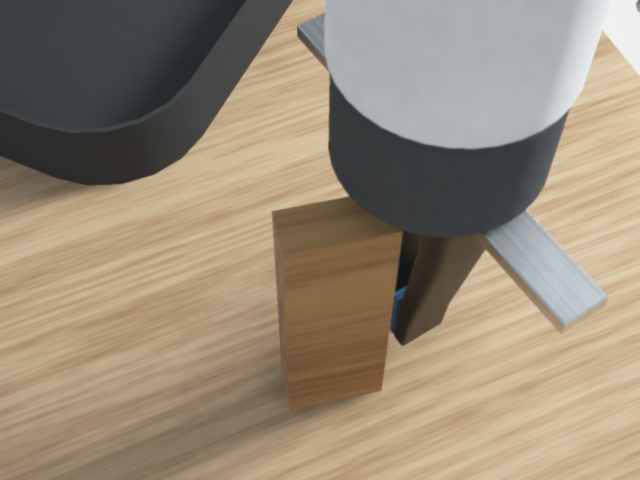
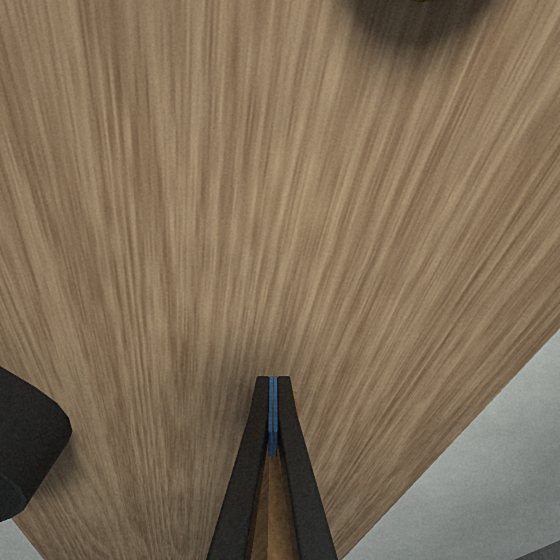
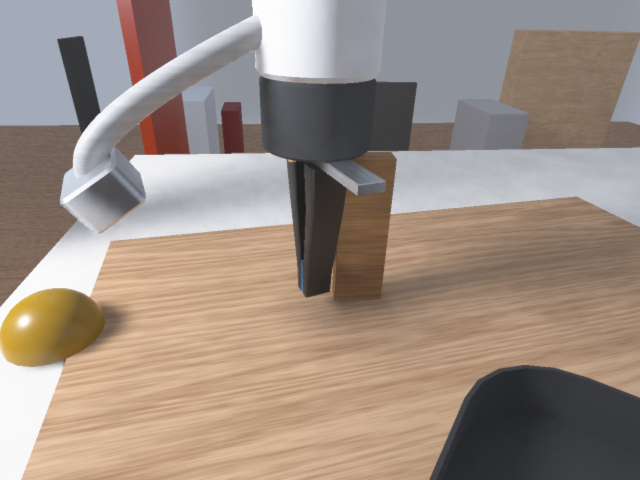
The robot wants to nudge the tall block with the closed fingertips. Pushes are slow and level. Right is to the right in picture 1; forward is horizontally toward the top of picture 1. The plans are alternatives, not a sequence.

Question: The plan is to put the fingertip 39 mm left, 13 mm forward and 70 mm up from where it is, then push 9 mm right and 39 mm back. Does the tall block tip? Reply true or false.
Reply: true

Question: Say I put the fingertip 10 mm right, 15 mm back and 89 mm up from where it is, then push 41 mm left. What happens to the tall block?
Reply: It starts to tip over.

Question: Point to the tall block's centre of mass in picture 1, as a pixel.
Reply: [333, 312]

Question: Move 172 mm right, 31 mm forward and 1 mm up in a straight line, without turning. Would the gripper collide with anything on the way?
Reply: Yes.

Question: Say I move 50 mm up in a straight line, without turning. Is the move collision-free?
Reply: Yes
